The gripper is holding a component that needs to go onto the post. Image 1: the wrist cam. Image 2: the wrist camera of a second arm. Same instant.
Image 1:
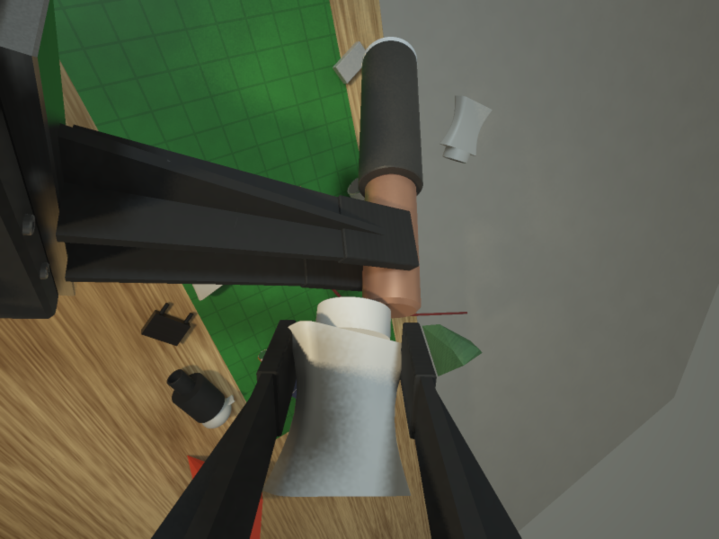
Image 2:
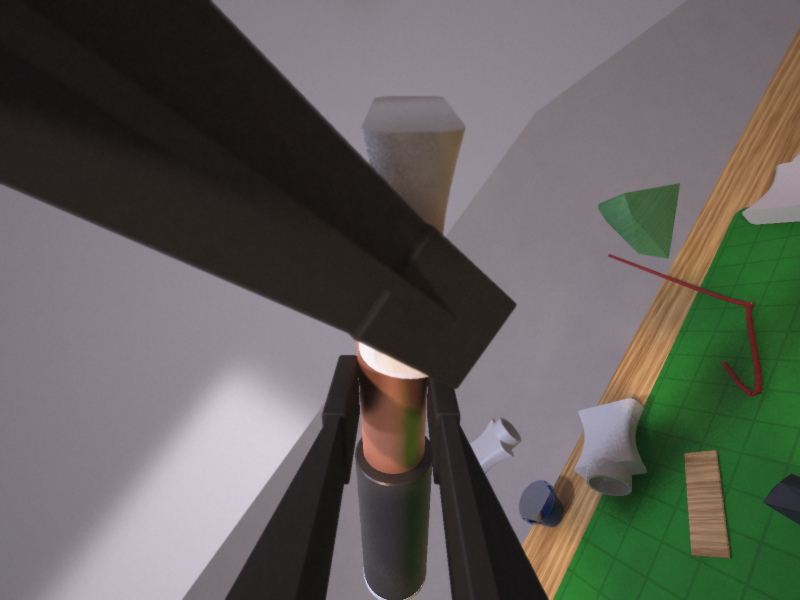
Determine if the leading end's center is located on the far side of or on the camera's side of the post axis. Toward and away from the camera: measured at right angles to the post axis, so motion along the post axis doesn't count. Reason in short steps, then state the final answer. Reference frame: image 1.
Image 1: leading end at (354, 310), post at (391, 311)
Image 2: leading end at (409, 344), post at (392, 320)
Let g be the gap along the axis, d the offset away from image 1's camera, and s the offset to the right in image 1
s ≈ -16.1 mm
In image 1 it looks -0.5 mm out along the axis: 0.96 g + 0.3 d + 0.02 s = -0.5
In image 2 it looks 5.2 mm across the axis (right is positive): 0.83 d - 0.56 s = 5.2
Solving: g = 1.3 mm, d = -4.6 mm
Answer: Camera's side

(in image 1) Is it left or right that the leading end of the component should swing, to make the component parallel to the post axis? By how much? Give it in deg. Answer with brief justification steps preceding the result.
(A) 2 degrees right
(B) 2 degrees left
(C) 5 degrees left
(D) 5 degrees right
Leading end at (354, 310)
50 mm back along its center line: (344, 438)
If it were straight, that would be at (349, 439)
The difference has a component of 5.0 px left
At about 2.7 px/mm, that's 5.0 / 2.7 = 1.9 mm
Its back end leans asin(1.9 / 50) = 2° that way, so its leading end points right
Answer: B

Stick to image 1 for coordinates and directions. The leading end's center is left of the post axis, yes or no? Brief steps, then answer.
Leading end at (354, 310), post at (391, 311)
Gap along the axis ≈ 1.2 mm
Pushed straight on, it lands at (354, 307)
Its miss has a component of 37.2 px left
Scale that way ≈ 2.32 px/mm
Offset = 37.2 / 2.32 = 16.0 mm
Answer: Yes

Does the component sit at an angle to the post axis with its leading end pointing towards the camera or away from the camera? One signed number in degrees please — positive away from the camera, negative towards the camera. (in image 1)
2
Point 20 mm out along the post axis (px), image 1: (391, 357)
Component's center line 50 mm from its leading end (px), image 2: (410, 185)
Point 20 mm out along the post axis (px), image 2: (392, 268)
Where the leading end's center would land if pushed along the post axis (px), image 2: (409, 347)

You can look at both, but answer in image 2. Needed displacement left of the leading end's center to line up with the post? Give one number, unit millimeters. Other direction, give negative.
5.6
